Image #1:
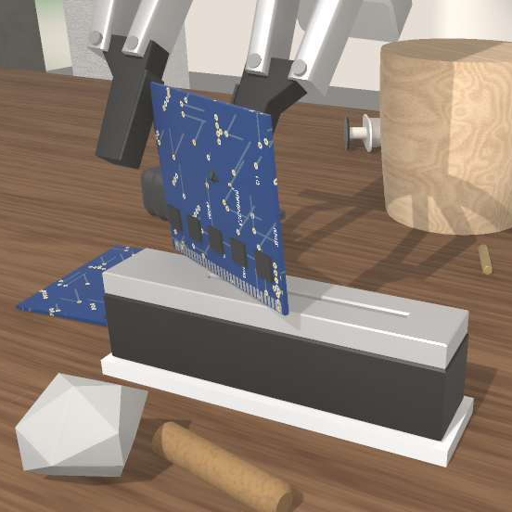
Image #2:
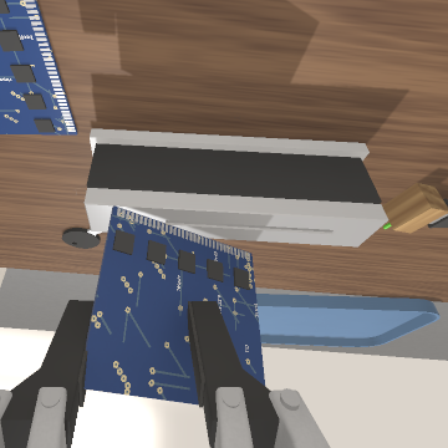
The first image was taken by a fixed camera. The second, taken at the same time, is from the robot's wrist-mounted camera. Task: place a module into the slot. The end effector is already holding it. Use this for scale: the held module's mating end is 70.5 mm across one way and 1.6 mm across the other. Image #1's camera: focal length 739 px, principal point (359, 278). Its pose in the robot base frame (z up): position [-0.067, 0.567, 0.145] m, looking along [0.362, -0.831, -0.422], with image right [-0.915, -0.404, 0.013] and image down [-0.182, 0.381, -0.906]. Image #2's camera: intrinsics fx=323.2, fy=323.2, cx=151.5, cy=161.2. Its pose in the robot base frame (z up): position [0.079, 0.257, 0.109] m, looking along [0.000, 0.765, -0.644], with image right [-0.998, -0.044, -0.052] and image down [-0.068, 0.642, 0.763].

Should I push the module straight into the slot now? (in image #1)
No. Swing the module's back end 3° right, pivoting on its leading end. Roll it 27° counterclockwise, as seen from its back end. Move the module 24 mm right and 11 mm to the near side. Then push it straight in.

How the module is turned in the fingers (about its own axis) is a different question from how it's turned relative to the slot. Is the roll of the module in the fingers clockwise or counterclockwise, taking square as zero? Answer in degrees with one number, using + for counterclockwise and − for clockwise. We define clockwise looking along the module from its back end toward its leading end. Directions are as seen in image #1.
-27
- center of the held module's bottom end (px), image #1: (225, 278)
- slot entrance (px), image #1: (301, 294)
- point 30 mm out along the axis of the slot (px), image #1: (299, 205)
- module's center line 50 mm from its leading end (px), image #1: (206, 128)
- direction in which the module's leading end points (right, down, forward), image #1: [0.04, 0.90, 0.44]
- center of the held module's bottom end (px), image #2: (187, 231)
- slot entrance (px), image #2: (250, 227)
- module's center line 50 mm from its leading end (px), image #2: (183, 367)
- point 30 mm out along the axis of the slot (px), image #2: (261, 300)
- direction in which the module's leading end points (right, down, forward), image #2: [0.09, -0.78, 0.62]
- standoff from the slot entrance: 2 mm
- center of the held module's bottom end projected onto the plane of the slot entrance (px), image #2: (187, 227)
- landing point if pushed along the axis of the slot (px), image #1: (226, 283)
